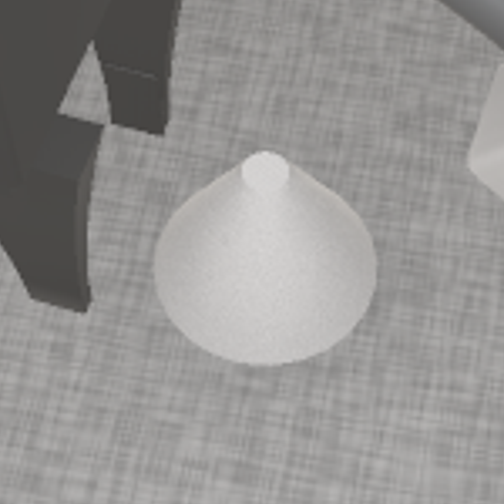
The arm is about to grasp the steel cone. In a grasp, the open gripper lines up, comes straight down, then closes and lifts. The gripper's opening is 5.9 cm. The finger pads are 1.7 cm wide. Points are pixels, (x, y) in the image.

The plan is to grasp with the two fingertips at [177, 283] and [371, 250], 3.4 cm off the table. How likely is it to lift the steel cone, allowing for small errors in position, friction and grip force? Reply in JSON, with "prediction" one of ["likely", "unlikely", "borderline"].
{"prediction": "unlikely"}
